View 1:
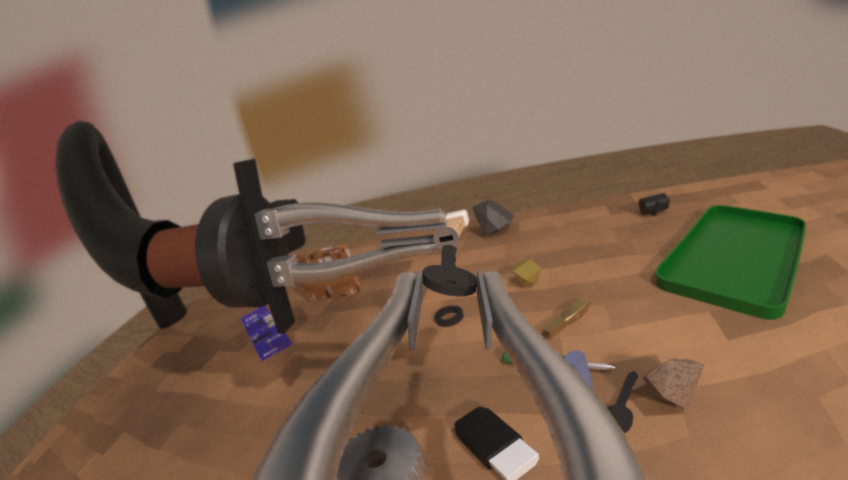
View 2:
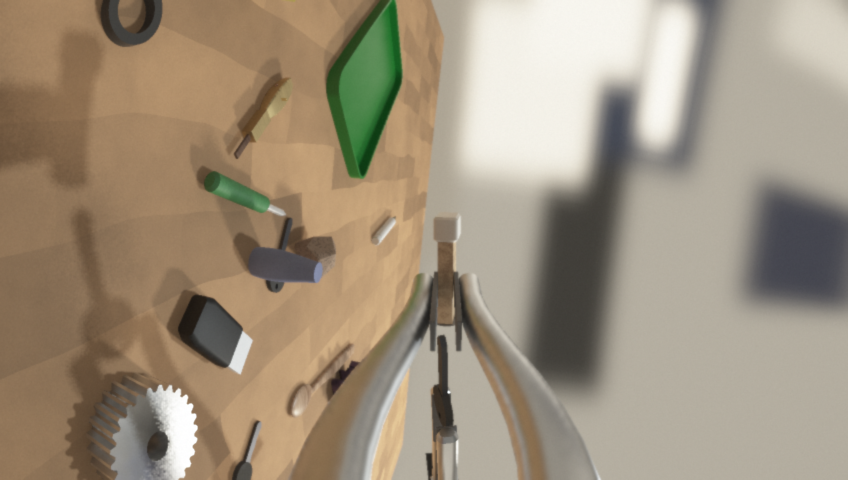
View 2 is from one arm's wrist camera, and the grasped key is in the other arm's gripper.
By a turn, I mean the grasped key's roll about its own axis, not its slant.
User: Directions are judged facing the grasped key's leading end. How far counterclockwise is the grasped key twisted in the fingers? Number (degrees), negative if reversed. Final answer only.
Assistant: 11
